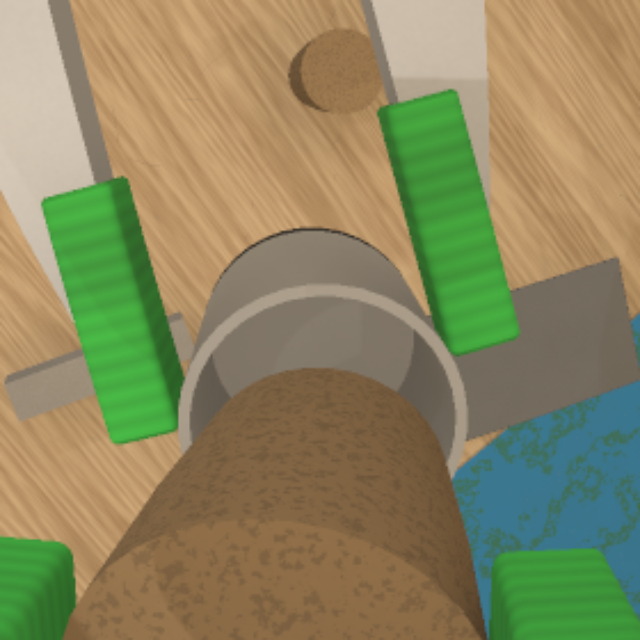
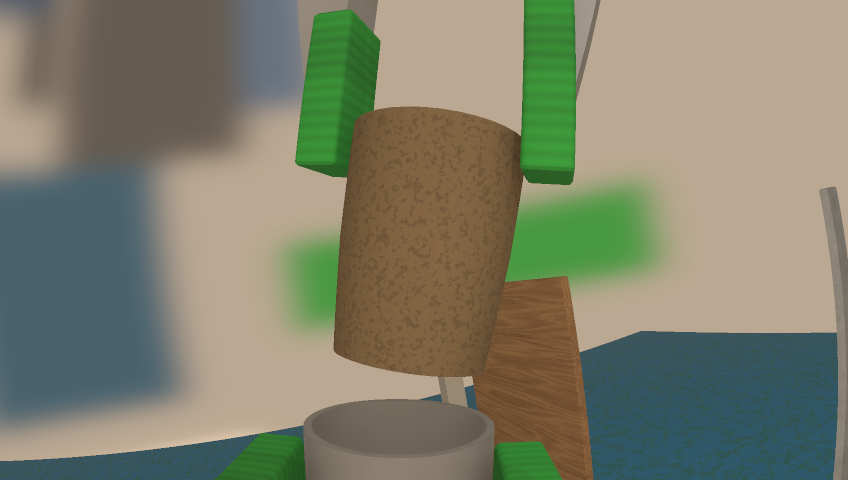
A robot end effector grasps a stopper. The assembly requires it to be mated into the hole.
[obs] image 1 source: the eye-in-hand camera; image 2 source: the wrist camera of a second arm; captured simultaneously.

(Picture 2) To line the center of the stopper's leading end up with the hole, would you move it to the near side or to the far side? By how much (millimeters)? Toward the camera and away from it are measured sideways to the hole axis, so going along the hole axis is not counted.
Near side, 3 mm
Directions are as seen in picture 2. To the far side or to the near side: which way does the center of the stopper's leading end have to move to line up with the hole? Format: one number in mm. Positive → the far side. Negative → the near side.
-3
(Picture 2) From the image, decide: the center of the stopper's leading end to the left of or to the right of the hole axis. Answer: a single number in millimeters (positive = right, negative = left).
2
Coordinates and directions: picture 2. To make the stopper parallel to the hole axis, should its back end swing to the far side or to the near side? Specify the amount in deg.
Near side, 0.6°
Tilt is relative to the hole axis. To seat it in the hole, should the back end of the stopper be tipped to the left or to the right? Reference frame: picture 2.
left
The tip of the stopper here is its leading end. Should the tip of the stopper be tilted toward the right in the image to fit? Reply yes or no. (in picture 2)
yes
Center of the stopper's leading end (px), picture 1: (320, 486)
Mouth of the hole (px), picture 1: (323, 425)
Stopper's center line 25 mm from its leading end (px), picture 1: (293, 616)
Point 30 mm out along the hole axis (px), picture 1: (338, 540)
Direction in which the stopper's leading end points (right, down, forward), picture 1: [0.06, -0.07, 1.00]
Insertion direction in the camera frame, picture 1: [-0.07, -0.02, 1.00]
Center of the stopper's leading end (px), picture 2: (408, 359)
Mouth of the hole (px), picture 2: (398, 423)
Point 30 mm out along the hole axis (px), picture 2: (399, 240)
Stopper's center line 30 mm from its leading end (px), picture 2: (434, 181)
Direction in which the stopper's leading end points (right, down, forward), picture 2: [-0.14, 0.99, -0.09]
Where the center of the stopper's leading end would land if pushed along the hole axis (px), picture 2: (408, 418)
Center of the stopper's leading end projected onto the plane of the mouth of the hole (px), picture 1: (317, 450)
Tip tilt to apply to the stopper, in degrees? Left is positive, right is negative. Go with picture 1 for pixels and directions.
+7.4°
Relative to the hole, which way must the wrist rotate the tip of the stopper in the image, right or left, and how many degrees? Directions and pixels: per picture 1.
Left, 7.4 degrees
